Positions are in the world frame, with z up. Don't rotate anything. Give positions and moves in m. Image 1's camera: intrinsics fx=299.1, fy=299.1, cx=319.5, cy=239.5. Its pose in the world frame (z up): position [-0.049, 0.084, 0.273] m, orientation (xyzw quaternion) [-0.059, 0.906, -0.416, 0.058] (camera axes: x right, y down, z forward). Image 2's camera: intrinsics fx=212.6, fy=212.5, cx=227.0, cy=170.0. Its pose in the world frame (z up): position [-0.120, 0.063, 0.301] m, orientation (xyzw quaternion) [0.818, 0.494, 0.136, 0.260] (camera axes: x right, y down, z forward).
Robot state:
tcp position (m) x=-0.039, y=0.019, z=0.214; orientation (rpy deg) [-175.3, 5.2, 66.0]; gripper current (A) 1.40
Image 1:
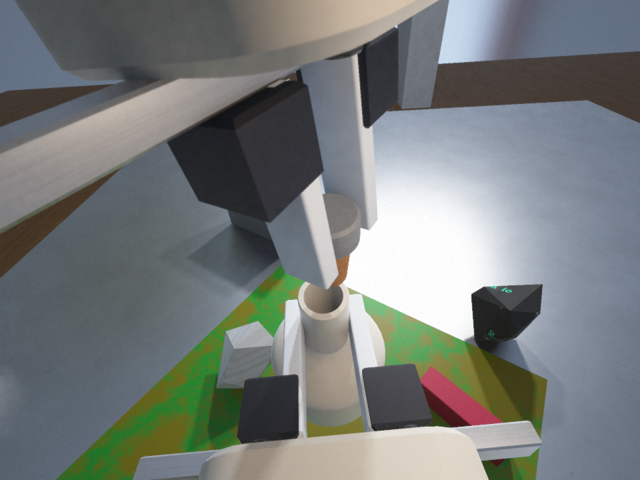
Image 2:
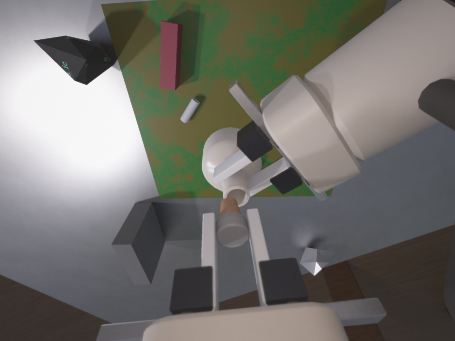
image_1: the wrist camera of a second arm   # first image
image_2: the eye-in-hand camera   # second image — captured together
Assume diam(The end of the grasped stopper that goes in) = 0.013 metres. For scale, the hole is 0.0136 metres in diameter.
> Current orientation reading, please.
[-175.3, 5.2, 66.0]

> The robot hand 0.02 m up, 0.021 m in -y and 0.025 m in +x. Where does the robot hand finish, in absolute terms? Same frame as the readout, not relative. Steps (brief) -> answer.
Now at x=-0.039, y=0.019, z=0.214
Move by x=0.025, y=-0.021, z=0.020
x: -0.039 + 0.025 = -0.014
y: 0.019 - 0.021 = -0.002
z: 0.214 + 0.020 = 0.234
Answer: x=-0.014, y=-0.002, z=0.234
